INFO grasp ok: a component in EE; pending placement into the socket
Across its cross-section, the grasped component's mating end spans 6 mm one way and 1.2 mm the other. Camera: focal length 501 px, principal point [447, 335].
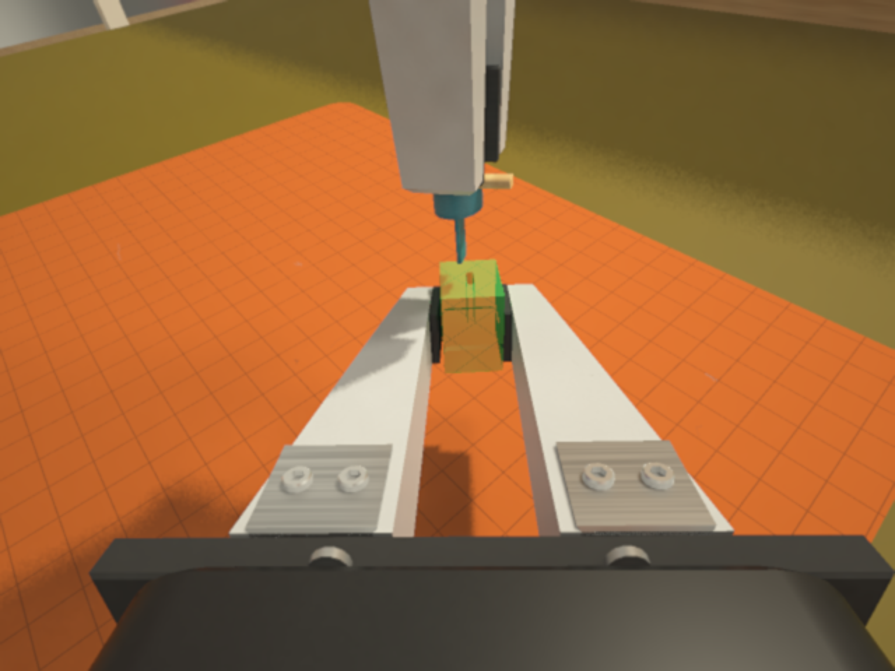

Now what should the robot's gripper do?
Turn the component 16° counterclockwise, as seen from its rear end. Move the component 2 mm right and 3 mm to the far side. Then guide it straight in.
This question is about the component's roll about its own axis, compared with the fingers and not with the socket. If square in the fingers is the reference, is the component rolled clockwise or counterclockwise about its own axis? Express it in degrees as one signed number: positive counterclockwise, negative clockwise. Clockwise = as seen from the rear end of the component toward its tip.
0
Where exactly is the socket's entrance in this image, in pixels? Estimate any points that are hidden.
[470, 277]
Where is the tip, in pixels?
[461, 259]
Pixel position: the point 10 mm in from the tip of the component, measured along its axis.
[459, 220]
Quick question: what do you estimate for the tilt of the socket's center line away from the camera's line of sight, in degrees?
62
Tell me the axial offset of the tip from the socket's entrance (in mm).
7
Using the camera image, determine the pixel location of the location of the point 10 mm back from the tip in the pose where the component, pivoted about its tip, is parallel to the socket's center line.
[460, 220]
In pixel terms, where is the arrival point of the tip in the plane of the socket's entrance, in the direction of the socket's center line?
[462, 284]
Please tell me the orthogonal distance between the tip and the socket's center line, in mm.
4
